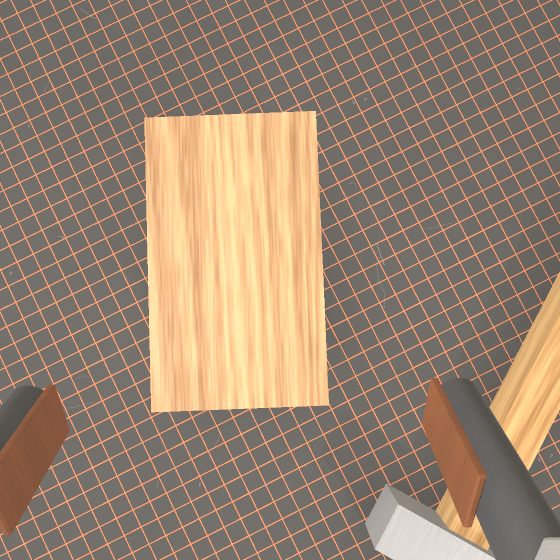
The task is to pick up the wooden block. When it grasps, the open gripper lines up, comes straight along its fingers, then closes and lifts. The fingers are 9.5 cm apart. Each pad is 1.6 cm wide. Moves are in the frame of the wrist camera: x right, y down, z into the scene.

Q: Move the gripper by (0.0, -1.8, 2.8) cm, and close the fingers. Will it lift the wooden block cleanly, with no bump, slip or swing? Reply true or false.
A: true
